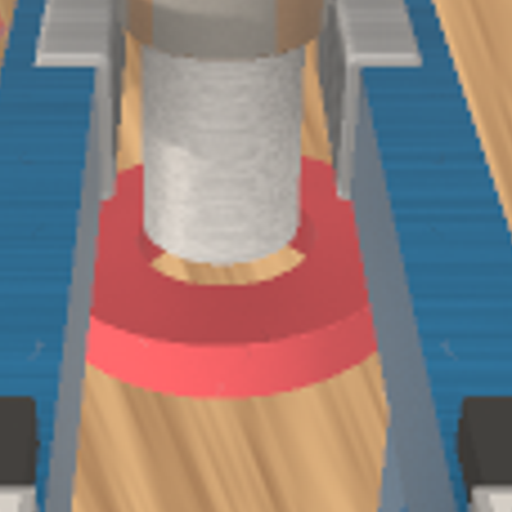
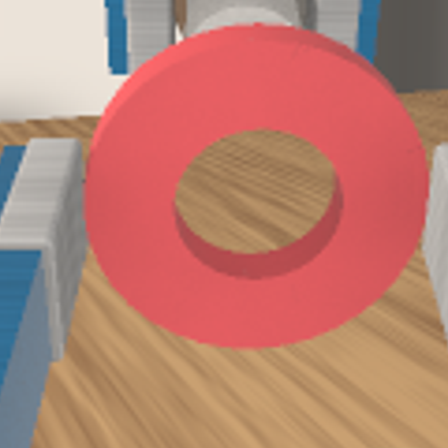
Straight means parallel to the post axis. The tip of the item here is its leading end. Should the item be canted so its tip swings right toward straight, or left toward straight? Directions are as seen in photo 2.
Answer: Right
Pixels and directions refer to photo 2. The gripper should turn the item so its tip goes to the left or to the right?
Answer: So the tip goes to the right.
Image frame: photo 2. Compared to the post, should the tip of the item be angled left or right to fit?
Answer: Right.
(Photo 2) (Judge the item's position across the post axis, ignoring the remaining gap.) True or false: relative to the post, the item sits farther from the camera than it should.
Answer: True
